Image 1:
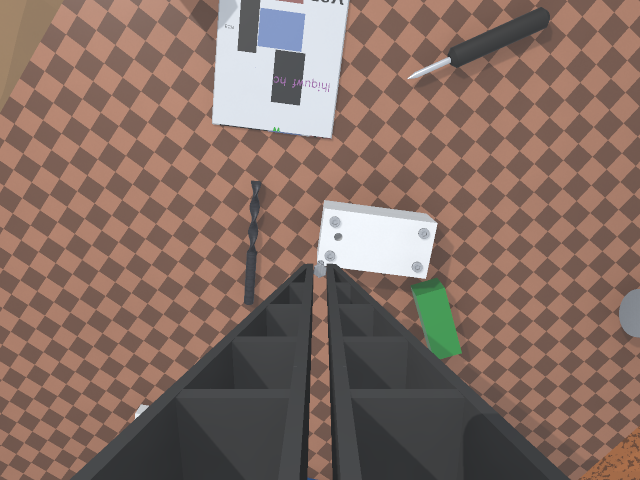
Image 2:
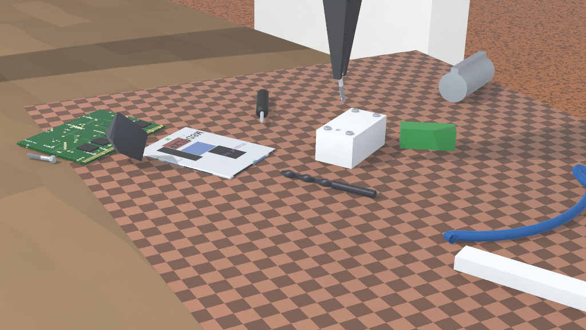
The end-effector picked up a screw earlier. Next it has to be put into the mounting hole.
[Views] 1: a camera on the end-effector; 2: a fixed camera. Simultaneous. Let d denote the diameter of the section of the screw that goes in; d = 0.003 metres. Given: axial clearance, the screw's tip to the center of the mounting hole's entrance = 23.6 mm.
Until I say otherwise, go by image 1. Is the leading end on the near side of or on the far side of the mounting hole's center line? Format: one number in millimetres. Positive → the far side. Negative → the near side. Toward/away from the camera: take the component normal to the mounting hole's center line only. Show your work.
Image 1: leading end at [320, 263], mounting hole at [338, 237]
Image 2: leading end at [343, 101], mounting hole at [338, 130]
Let g be the gap along the axis, d the offset away from image 1's camera, and s the offset to the right in image 1
s ≈ -8.7 mm
In image 1 it looks 9.7 mm out along the axis: 0.26 g + 0.96 d + 0.08 s = 9.7
In image 2 it looks 18.6 mm out along the axis: 0.93 g - 0.09 d + 0.35 s = 18.6
Solving: g = 23.7 mm, d = 4.4 mm
=> 4.4

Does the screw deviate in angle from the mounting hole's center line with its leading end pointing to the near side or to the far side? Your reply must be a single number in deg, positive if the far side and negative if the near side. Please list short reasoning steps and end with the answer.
If it were straight, the screw would be seen about 18° from end-on
It's seen about 8° from end-on
Its rear end leans 18 - 8 = 10° to the near side, so its leading end points to the far side
=> 10
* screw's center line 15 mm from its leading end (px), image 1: [320, 268]
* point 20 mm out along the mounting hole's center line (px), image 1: [340, 249]
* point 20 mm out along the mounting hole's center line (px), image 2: [339, 101]
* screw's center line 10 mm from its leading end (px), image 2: [341, 86]
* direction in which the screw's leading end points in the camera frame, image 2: [0.14, 0.93, 0.34]
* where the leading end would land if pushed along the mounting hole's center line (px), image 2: [341, 135]
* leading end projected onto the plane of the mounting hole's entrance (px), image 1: [320, 247]

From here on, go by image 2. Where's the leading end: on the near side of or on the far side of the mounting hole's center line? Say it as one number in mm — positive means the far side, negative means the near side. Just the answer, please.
-9.5
